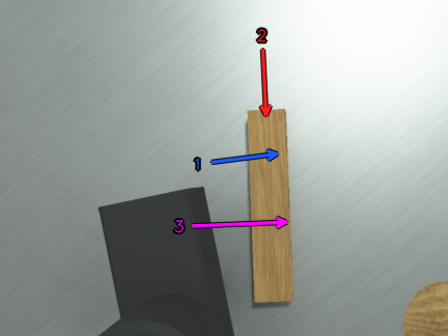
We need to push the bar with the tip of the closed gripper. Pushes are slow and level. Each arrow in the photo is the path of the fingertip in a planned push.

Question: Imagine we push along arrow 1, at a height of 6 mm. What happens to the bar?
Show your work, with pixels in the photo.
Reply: The push goes from [212, 162] to [276, 153].
In the photo, it goes mostly right.
The center of mass is at [270, 204].
The push's line passes above the center of mass.
Pushing right, above the center of mass, turns it clockwise.
Answer: It slides, and turns clockwise by about 20° (seen from above).
